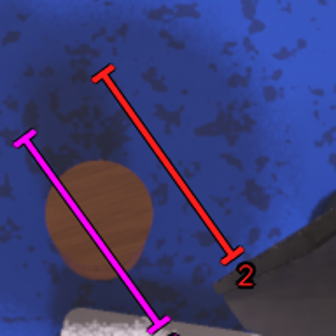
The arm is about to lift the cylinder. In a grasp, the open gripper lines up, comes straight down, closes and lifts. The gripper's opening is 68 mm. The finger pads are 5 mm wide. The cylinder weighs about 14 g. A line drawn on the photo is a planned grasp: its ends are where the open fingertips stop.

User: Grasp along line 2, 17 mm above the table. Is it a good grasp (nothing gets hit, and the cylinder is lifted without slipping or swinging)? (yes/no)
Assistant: no
